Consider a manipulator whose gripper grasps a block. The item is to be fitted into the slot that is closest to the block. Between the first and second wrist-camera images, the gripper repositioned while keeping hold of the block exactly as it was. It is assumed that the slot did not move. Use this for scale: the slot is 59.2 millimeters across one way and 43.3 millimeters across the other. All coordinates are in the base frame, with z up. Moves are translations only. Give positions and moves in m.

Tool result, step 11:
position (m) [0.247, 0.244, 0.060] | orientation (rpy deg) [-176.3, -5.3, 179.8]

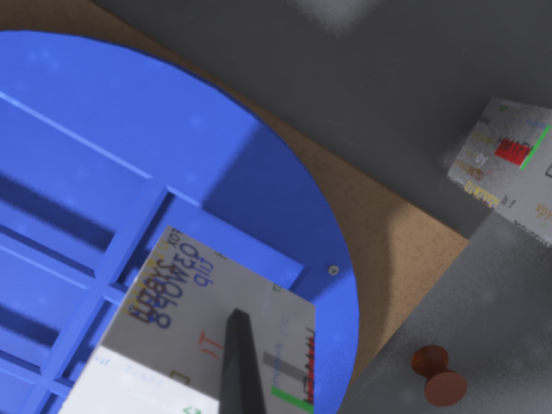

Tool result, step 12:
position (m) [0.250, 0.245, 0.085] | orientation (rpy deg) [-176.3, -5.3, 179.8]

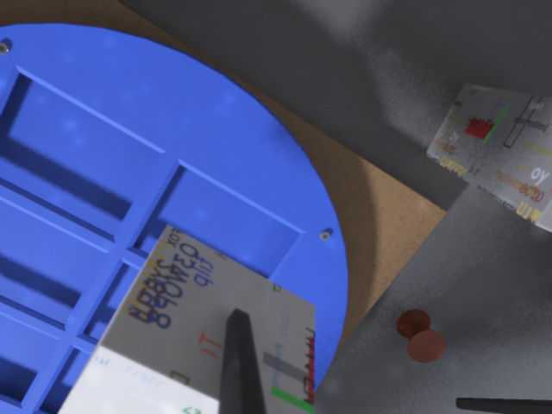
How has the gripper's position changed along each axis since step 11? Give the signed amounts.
[0.003, 0.001, 0.025]
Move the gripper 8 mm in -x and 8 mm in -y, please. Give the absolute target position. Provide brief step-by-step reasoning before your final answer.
Now at [0.250, 0.245, 0.085]
Move by [-0.008, -0.008, 0.000]
x: 0.250 - 0.008 = 0.242
y: 0.245 - 0.008 = 0.237
z: 0.085 + 0.000 = 0.085
Answer: [0.242, 0.237, 0.085]
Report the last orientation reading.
[-176.3, -5.3, 179.8]
